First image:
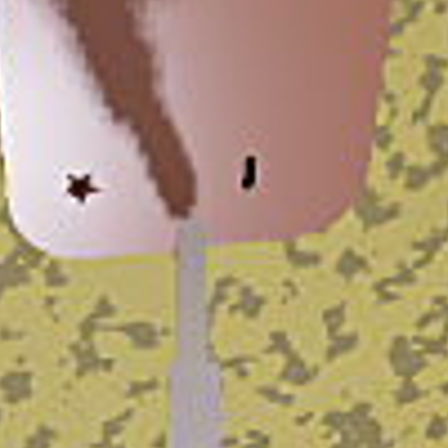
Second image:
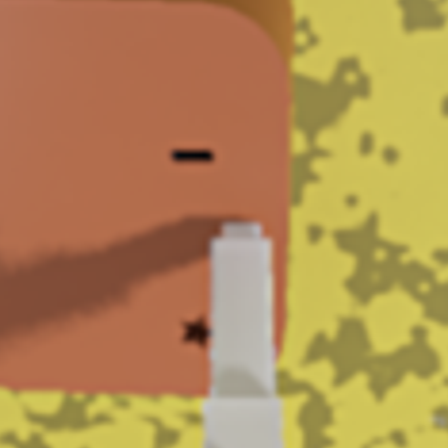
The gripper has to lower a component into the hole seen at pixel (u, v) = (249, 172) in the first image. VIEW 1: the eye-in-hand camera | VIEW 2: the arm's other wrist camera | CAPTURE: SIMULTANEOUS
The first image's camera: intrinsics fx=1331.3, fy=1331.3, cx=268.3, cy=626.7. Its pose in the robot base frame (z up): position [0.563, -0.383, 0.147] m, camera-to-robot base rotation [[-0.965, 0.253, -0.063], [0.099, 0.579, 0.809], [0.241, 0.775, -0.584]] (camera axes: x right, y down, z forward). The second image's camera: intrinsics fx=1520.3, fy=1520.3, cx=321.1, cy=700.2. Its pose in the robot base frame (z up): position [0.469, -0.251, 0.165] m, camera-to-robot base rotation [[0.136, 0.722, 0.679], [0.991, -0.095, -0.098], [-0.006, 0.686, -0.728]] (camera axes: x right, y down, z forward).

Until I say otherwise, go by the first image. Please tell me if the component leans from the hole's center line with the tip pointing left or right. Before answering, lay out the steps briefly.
Tip at [191, 218]
30 mm back along its center line: [192, 379]
If it were straight, that would be at [243, 367]
The difference has a component of 51.7 px left
At about 8.33 px/mm, that's 51.7 / 8.33 = 6.2 mm
Its rear end leans asin(6.2 / 30) = 12° that way, so its tip points right
So: Right

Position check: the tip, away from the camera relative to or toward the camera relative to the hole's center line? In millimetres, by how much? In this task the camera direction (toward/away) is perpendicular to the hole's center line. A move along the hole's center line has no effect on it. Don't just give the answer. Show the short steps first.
The first image: tip at [191, 218], hole at [249, 172]
The second image: tip at [241, 227], hole at [192, 156]
Let g be the gap along the axis, d the offset away from the first image's camera, and s the offset to the right in the first image
s ≈ -9.3 mm
In the first image it looks 2.3 mm out along the axis: 0.59 g + 0.81 d + 0.03 s = 2.3
In the second image it looks 6.6 mm out along the axis: 0.41 g - 0.46 d - 0.79 s = 6.6
Solving: g = 1.0 mm, d = 2.5 mm
So: 2.5 mm away
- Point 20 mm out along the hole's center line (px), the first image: [287, 266]
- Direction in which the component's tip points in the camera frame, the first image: [-0.04, -0.82, 0.57]
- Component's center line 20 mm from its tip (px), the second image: [242, 345]
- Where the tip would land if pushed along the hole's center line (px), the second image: [241, 223]
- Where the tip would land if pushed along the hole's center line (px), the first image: [189, 214]
